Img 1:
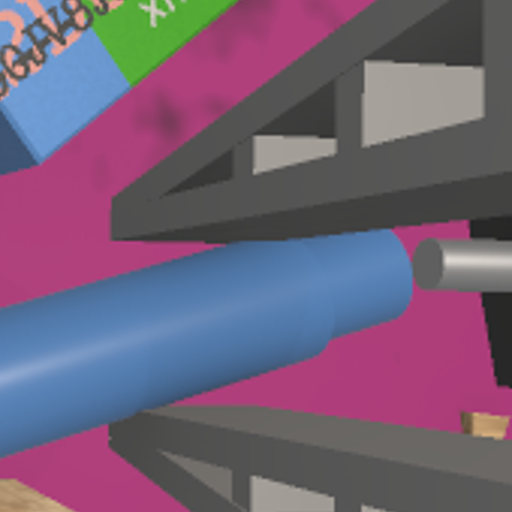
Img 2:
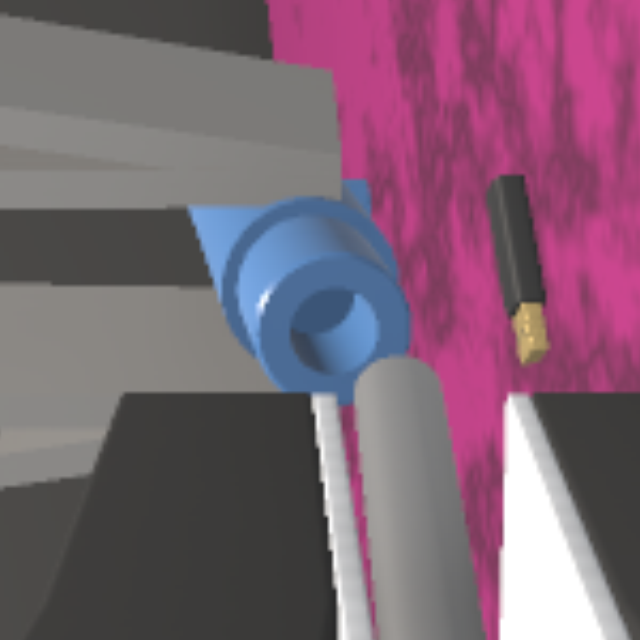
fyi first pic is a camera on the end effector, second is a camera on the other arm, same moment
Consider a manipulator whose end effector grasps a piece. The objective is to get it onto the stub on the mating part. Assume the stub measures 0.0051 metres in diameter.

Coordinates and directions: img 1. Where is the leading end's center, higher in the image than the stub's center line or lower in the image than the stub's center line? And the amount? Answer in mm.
0.5 mm lower
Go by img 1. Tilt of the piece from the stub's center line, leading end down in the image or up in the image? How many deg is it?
15 degrees up
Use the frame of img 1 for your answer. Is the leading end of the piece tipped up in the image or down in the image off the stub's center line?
up
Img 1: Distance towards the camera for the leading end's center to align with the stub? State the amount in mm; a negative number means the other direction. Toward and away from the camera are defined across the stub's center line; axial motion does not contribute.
-3.3
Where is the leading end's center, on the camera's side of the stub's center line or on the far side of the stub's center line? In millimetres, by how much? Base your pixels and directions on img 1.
3.3 mm to the camera's side
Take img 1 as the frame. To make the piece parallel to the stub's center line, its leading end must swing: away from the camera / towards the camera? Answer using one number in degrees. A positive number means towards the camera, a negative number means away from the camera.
7
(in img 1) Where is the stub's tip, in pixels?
(427, 264)
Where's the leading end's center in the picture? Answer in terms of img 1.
(376, 269)
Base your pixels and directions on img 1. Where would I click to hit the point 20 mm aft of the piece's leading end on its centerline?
(192, 324)
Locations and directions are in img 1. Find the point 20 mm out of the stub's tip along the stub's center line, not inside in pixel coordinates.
(235, 260)
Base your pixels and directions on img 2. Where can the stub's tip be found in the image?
(398, 393)
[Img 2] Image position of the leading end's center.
(334, 331)
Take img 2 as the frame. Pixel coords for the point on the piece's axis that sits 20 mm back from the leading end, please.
(290, 249)
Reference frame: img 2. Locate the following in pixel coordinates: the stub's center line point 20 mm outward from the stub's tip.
(374, 222)
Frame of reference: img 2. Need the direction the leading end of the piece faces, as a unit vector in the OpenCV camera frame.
[0.10, 0.11, -0.99]
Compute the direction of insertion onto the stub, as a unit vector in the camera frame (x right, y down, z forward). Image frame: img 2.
[-0.01, 0.37, -0.93]
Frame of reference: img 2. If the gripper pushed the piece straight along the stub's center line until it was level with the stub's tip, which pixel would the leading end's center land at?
(340, 403)
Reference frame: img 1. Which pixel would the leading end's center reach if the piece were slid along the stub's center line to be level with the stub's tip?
(449, 270)
